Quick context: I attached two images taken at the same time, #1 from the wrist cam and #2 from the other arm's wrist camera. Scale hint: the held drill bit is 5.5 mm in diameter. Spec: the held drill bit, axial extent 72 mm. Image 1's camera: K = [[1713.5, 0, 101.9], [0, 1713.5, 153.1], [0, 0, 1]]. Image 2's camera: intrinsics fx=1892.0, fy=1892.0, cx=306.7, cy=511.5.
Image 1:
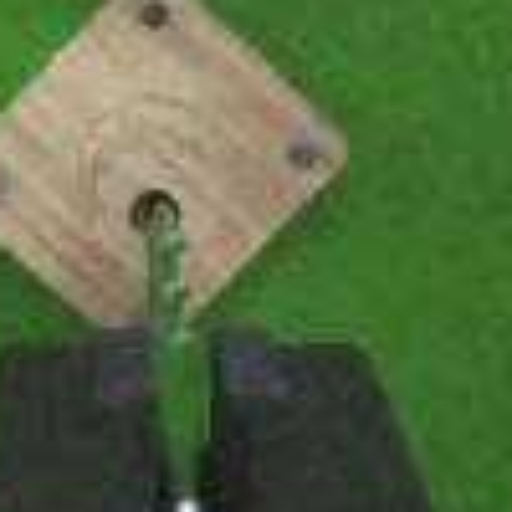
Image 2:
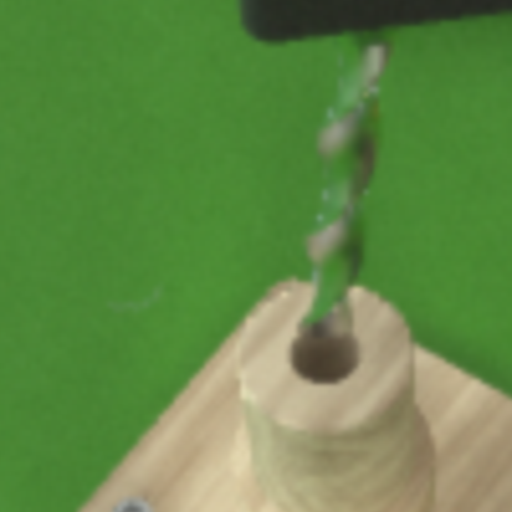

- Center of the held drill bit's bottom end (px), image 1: (164, 222)
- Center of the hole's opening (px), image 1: (154, 215)
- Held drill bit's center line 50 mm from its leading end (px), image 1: (178, 413)
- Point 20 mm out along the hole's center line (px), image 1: (159, 260)
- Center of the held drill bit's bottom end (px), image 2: (324, 326)
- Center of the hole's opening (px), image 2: (325, 353)
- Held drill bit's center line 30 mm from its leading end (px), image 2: (350, 110)
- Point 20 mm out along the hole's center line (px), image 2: (314, 223)
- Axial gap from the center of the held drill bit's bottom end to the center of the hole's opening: 3 mm
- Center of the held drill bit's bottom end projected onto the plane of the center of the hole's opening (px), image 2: (325, 343)
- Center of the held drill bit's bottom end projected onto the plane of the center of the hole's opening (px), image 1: (163, 216)
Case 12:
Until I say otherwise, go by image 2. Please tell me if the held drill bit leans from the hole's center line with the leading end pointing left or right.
Left
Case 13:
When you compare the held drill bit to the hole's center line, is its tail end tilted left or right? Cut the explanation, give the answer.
Right
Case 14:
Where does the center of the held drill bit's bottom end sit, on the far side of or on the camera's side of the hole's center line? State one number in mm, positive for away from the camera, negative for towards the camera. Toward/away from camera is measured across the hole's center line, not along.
1
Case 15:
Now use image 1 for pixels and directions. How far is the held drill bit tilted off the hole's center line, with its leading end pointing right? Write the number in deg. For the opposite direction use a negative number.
1
